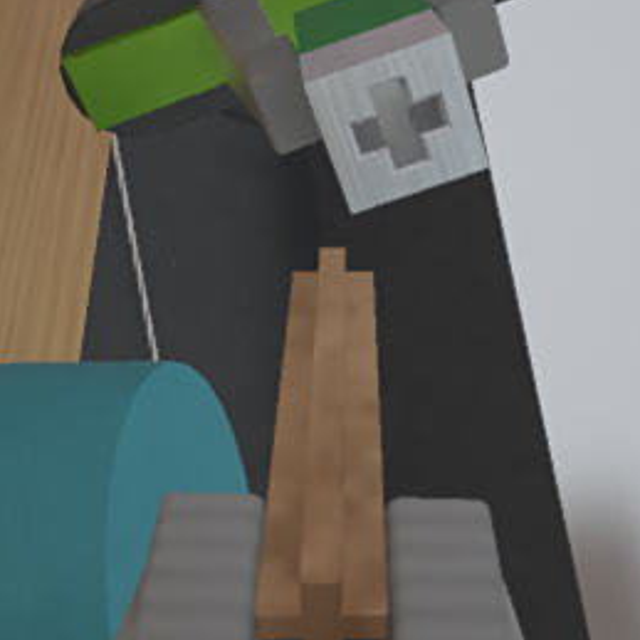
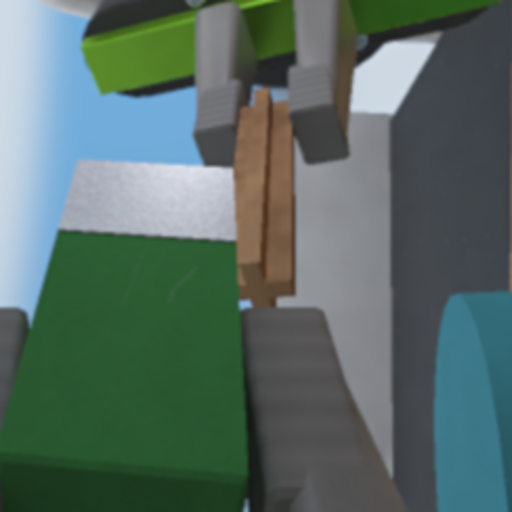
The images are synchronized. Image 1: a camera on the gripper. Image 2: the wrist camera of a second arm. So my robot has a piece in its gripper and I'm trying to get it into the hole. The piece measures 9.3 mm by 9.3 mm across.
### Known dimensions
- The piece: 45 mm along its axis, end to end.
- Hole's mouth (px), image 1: (399, 126)
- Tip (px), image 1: (333, 281)
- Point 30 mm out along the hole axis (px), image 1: (452, 251)
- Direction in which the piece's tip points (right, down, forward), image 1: [0.00, -0.44, 0.90]
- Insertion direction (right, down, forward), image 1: [-0.10, -0.41, 0.91]
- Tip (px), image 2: (257, 292)
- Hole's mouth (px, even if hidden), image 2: (153, 225)
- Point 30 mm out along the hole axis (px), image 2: (167, 96)
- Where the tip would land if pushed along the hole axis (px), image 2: (260, 322)
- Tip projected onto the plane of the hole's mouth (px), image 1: (330, 260)
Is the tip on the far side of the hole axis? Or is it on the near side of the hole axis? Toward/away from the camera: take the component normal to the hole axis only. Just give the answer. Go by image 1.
Far side
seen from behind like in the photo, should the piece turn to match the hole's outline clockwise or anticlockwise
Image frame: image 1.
anticlockwise
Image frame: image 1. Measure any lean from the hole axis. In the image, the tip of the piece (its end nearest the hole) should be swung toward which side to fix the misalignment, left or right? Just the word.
left
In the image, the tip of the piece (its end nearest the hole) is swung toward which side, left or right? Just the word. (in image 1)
right
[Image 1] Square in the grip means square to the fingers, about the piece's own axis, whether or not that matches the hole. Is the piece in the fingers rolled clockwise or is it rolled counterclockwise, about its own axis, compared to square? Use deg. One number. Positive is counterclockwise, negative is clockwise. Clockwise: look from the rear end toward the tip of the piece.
3
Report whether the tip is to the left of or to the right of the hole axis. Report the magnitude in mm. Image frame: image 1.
Left, 12 mm
